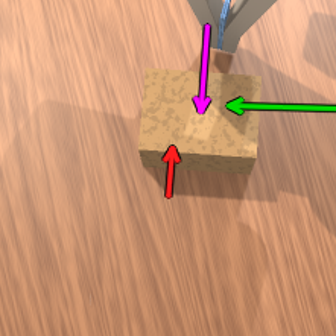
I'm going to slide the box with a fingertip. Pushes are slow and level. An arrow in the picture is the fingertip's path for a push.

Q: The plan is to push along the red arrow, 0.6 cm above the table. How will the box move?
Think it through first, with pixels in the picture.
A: The push goes from (168, 195) to (172, 148).
In the picture, it goes mostly up.
The center of mass is at (200, 123). Projected to the push's height, it's at (199, 128).
The push's line passes left of the center of mass.
Pushing up, left of the center of mass, turns it clockwise.
Answer: It slides, and turns clockwise by about 15° (seen from above).
